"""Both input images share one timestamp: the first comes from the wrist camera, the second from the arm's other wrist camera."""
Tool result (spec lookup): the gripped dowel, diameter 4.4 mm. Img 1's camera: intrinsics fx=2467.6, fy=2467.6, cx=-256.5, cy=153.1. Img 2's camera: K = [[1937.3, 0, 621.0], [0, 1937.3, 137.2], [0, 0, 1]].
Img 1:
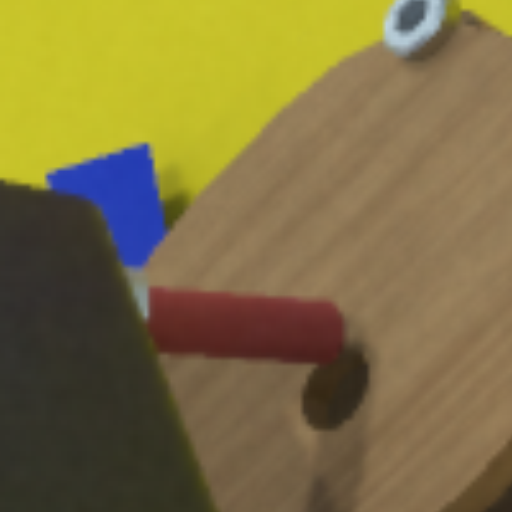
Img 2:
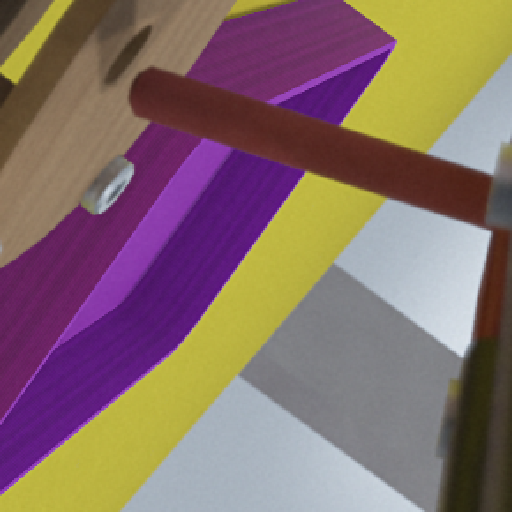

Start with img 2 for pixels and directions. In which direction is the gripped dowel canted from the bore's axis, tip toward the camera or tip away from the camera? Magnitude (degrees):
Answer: Away, 13°
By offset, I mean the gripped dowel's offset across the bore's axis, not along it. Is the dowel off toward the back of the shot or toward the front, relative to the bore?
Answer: Toward the back
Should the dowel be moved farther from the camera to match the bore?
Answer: No
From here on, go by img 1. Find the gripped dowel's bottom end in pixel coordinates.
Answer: [334, 333]
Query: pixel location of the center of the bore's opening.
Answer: [334, 389]
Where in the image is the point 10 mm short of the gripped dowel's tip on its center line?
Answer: [203, 323]
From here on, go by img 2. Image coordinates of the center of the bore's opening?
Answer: [128, 54]
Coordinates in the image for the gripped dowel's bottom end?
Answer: [137, 88]
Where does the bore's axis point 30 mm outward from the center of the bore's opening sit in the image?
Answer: [427, 275]
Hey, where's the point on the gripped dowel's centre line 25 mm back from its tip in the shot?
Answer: [419, 179]
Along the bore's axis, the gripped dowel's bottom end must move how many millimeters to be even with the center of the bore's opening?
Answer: 2 mm
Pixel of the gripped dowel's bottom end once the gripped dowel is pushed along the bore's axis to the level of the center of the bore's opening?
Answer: [120, 76]
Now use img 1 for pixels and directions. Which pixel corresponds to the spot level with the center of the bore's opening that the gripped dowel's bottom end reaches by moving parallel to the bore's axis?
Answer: [352, 343]
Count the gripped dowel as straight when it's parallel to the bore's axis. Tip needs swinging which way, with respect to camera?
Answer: Away from the camera.
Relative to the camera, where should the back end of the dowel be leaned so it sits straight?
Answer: Toward the camera
